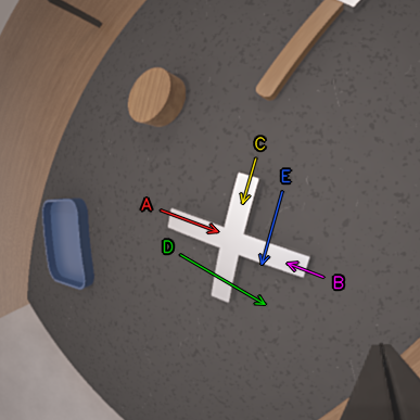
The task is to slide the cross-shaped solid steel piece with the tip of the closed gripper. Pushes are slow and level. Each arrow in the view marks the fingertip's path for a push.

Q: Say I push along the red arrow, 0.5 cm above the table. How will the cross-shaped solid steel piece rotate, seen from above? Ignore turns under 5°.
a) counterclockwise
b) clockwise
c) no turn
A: c
